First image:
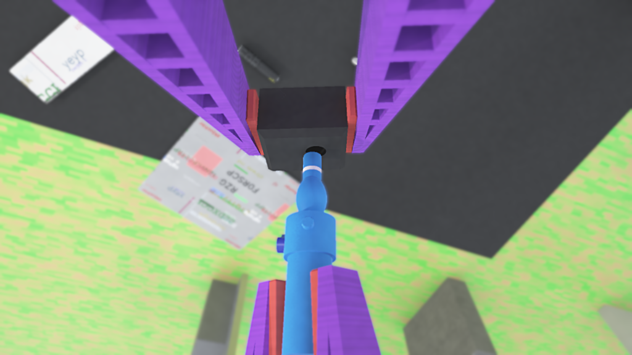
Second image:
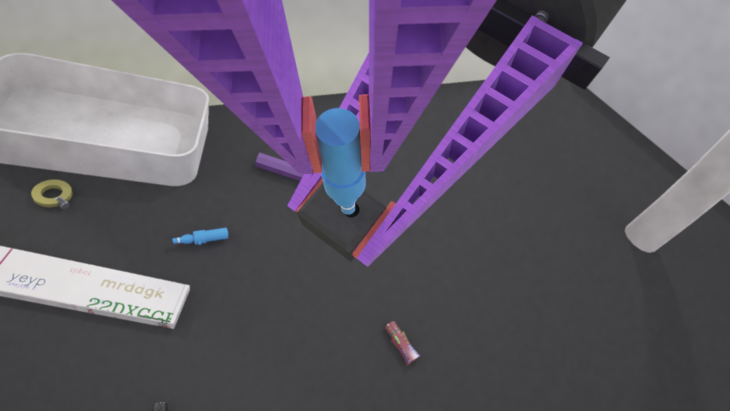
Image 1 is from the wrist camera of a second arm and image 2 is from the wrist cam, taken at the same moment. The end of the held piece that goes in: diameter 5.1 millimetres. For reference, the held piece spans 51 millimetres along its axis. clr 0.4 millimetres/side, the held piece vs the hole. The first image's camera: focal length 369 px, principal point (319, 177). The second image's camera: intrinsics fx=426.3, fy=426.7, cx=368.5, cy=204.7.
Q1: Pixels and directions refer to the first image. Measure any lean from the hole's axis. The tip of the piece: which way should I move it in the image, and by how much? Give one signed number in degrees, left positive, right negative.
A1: 2°

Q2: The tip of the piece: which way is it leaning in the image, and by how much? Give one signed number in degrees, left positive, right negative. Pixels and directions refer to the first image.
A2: -2°

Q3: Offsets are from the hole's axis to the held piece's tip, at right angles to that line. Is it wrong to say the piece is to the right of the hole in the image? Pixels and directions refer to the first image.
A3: Yes

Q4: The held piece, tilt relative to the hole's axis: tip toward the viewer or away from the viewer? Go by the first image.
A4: Away

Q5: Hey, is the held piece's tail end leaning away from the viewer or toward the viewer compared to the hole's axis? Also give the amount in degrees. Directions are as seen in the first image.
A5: 2 deg toward

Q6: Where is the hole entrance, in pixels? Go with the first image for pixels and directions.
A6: (315, 151)

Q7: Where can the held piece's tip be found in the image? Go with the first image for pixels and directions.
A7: (312, 156)

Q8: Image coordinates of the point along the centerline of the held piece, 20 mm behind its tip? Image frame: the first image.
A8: (310, 222)

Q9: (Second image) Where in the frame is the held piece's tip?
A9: (348, 208)

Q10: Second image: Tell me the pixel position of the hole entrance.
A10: (351, 209)

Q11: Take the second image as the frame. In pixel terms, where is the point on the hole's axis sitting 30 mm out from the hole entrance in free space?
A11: (347, 174)

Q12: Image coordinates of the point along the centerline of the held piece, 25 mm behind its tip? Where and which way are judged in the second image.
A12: (343, 175)

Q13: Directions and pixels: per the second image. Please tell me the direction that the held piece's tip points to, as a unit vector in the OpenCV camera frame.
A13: [0.01, 0.39, 0.92]

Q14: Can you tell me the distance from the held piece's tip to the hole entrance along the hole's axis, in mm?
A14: 1.3

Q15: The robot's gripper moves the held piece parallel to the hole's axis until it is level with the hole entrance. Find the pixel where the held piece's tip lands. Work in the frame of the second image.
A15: (348, 209)

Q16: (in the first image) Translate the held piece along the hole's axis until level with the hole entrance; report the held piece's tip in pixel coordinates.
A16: (312, 152)
